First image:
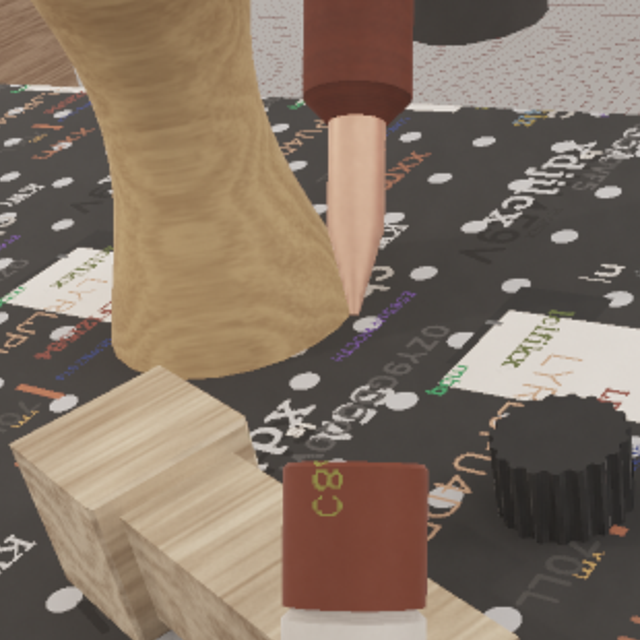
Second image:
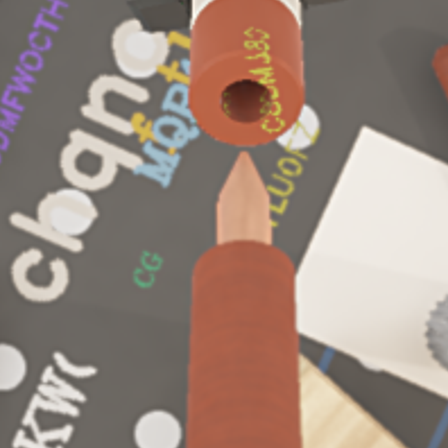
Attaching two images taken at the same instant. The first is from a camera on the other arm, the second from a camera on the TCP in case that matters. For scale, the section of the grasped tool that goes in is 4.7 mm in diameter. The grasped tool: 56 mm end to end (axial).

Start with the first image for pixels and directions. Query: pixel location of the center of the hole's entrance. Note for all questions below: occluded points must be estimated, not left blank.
[355, 464]

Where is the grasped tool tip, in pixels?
[354, 314]

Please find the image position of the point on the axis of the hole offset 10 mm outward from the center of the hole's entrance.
[357, 345]

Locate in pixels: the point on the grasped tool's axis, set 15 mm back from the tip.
[357, 130]

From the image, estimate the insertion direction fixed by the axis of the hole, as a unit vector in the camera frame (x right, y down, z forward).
[-0.01, 1.00, 0.01]

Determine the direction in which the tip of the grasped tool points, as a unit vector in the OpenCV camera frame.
[-0.01, 1.00, 0.01]

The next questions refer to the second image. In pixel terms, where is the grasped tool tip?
[244, 154]

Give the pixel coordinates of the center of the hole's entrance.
[246, 101]

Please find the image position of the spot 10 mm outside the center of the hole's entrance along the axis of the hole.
[246, 160]

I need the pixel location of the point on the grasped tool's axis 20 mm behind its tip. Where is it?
[244, 297]

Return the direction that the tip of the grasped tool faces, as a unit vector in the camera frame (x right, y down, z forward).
[0.00, -0.69, 0.72]

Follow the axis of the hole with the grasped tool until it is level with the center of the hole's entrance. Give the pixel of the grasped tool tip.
[243, 81]

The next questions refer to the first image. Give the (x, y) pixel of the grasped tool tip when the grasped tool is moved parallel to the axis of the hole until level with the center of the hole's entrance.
[352, 463]

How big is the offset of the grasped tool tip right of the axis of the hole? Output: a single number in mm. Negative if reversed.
-0.3

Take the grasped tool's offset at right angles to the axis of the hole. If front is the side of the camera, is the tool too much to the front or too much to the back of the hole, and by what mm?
Too much to the front, 2.5 mm.

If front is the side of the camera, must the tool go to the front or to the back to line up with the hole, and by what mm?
To the back, 2.5 mm.
